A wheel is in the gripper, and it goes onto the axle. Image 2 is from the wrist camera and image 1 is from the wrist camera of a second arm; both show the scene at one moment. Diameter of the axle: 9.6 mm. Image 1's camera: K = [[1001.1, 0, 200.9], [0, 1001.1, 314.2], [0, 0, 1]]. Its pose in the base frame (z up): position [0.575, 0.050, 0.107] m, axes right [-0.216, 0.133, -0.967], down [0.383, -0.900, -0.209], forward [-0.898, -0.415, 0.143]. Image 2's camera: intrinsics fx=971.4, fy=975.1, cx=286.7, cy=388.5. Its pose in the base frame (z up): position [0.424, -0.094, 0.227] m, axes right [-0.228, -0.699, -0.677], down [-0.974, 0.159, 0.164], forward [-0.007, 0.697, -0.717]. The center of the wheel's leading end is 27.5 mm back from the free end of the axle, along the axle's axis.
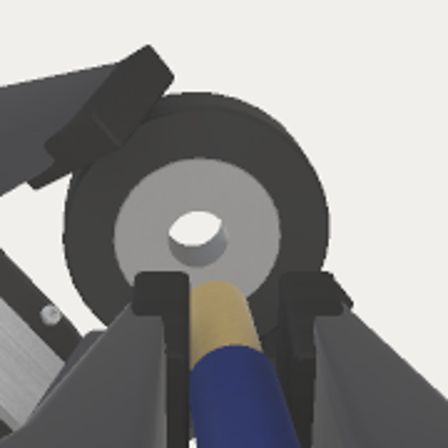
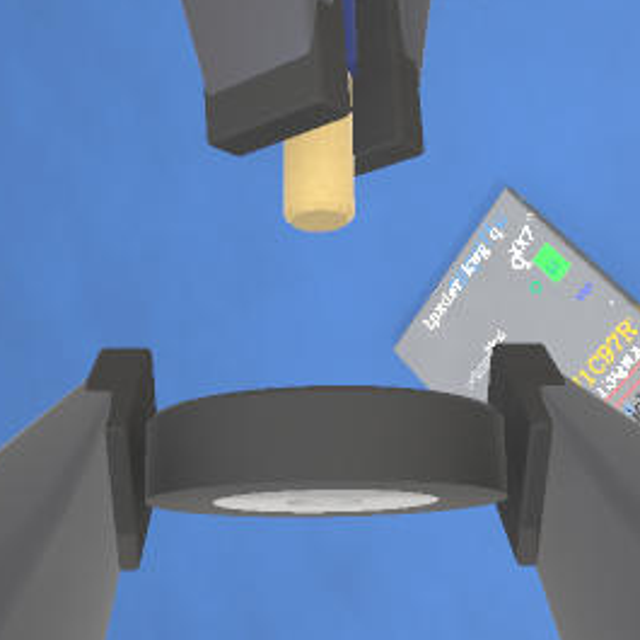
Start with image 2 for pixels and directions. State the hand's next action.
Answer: It's lined up and straight, so push it straight on.
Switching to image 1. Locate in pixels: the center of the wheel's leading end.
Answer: (198, 239)
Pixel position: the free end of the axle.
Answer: (214, 308)
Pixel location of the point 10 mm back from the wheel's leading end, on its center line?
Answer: (193, 219)
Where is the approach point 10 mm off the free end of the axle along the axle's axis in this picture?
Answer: (207, 281)
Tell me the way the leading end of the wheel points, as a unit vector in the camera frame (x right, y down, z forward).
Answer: [0.09, 0.43, -0.90]
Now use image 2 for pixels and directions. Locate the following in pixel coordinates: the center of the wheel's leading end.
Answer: (323, 422)
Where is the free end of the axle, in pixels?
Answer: (319, 221)
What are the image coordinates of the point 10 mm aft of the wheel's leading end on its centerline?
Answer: (325, 499)
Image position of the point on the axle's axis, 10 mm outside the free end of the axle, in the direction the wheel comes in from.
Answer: (321, 292)
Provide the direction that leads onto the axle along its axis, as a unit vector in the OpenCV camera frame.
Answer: [-0.01, -0.98, 0.21]
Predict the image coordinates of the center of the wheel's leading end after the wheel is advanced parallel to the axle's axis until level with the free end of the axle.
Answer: (319, 221)
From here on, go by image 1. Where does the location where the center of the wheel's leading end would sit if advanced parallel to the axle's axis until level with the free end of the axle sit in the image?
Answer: (214, 308)
